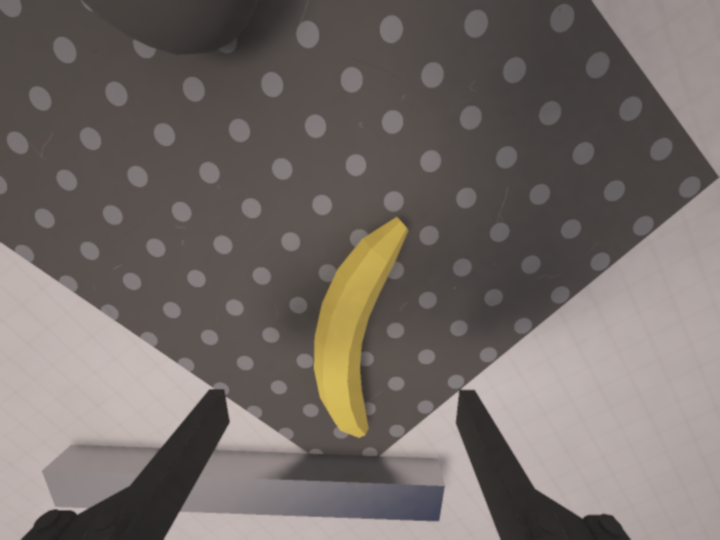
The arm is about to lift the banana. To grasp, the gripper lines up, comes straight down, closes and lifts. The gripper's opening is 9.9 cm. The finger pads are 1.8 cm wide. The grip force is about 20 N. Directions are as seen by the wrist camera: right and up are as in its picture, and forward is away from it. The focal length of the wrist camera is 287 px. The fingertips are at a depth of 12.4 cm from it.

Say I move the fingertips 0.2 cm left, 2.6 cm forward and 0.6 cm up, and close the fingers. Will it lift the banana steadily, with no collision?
No.
